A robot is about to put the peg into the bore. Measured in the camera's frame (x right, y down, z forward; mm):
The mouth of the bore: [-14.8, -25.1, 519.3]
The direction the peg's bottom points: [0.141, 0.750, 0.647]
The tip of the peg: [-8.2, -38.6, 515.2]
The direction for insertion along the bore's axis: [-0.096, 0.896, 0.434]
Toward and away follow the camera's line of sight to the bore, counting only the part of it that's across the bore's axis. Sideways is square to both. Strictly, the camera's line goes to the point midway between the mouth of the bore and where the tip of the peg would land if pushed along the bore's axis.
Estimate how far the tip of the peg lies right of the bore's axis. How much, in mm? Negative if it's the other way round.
+5.2

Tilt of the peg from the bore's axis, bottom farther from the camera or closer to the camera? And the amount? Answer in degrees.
15° farther

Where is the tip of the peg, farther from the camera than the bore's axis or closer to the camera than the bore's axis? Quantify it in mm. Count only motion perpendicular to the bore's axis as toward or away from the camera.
2.3 mm farther

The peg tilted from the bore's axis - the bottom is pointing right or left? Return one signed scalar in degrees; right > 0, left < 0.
+13
